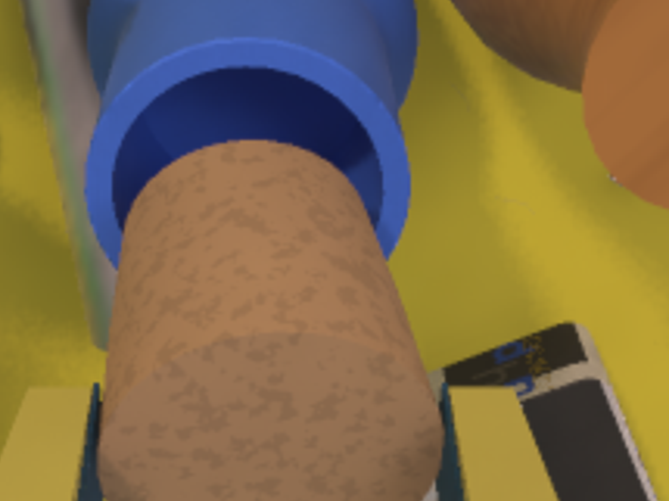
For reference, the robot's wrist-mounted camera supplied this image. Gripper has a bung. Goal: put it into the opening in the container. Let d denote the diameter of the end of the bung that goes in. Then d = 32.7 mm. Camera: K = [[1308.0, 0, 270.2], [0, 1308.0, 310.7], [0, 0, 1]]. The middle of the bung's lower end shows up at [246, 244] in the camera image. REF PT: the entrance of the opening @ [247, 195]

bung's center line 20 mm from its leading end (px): [259, 356]
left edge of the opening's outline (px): [111, 190]
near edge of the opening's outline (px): [251, 66]
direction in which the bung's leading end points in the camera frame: [-0.09, -0.65, 0.76]
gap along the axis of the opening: 5.4 mm
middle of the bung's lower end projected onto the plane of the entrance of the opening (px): [247, 222]
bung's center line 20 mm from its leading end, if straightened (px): [243, 334]
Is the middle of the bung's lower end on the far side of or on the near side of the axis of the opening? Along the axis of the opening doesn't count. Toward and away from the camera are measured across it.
far side
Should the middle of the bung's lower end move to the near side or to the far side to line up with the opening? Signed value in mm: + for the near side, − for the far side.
3.8
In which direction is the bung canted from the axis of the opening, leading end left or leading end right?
left
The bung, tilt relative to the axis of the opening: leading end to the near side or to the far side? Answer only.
near side
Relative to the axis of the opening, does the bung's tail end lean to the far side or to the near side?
far side
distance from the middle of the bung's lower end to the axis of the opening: 3.8 mm
